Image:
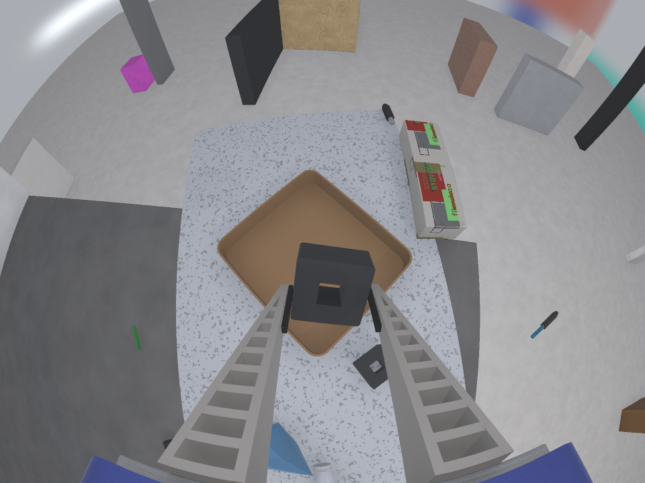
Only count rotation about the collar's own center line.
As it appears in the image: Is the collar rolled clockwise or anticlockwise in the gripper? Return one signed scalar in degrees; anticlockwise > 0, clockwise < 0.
-9
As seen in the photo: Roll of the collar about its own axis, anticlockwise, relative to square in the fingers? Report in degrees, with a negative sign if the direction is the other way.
-9
